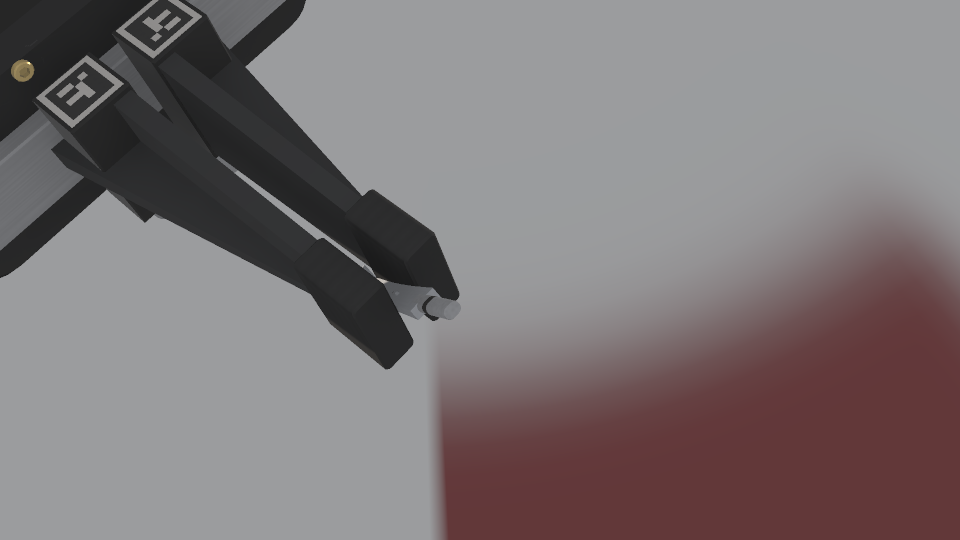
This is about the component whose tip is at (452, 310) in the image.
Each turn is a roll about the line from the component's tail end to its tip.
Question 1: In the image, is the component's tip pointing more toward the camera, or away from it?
toward
